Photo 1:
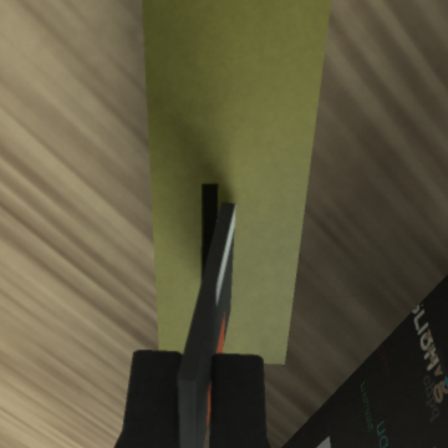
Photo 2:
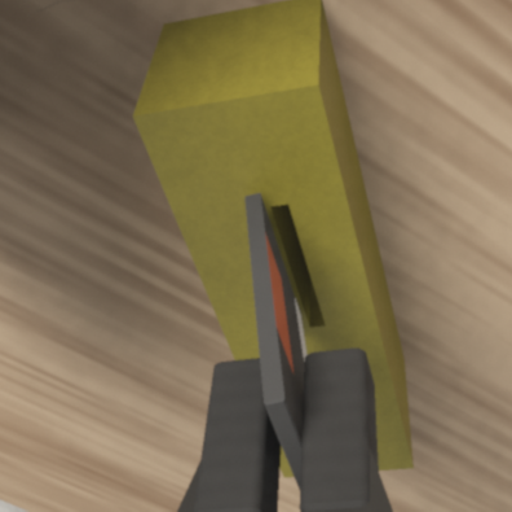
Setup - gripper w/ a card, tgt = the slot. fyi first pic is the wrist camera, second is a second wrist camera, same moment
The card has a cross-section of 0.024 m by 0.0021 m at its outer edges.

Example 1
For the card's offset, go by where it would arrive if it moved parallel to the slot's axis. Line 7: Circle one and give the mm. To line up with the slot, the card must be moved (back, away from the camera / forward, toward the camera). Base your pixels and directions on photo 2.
Back, away from the camera, 2.1 mm
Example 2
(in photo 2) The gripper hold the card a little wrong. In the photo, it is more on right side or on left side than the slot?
Left side
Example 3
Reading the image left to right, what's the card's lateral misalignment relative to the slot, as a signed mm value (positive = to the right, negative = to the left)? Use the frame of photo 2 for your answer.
-3.6 mm
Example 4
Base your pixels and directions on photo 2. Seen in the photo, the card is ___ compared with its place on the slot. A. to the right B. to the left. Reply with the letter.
B
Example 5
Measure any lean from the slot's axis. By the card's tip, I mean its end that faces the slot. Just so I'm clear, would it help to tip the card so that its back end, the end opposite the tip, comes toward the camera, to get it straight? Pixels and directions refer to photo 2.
No
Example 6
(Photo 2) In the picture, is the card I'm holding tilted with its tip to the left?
Yes
